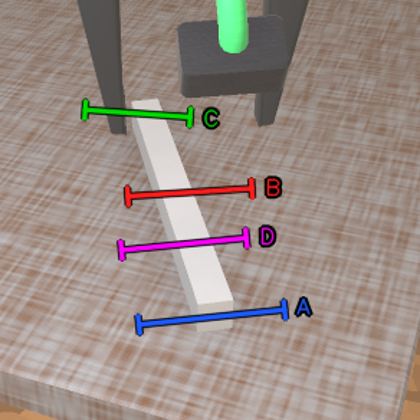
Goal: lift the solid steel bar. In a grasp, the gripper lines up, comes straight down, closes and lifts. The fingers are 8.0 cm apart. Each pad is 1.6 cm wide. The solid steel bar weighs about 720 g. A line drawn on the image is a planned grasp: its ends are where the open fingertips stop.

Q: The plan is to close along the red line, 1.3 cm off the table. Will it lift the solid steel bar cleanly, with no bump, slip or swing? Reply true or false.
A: true
